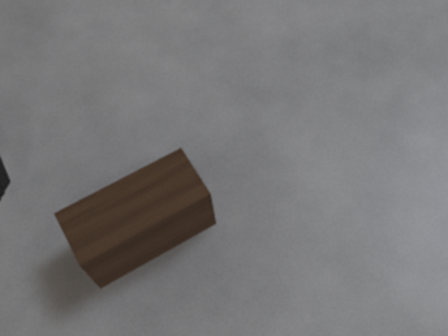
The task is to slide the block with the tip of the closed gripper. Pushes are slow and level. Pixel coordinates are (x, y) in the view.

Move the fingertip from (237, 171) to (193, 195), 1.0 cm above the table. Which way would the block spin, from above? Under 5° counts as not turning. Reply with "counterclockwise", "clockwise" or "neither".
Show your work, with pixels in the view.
In the view, it goes mostly left.
The center of mass is at (140, 218). Projected to the push's height, it's at (142, 223).
The push's line passes through the center of mass.
Pushing left, through the center of mass, slides it with almost no turn.
Answer: neither
